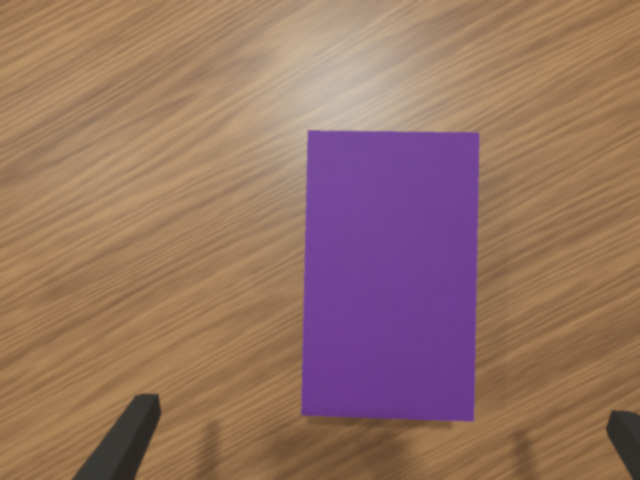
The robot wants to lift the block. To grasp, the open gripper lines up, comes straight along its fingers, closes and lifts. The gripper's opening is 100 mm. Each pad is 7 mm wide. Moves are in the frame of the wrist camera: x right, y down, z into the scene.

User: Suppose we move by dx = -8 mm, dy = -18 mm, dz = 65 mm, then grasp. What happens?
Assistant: It's held firmly, and lifts cleanly.

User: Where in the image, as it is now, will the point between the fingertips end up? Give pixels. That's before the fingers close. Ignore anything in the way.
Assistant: [336, 296]

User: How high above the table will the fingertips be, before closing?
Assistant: 11 mm
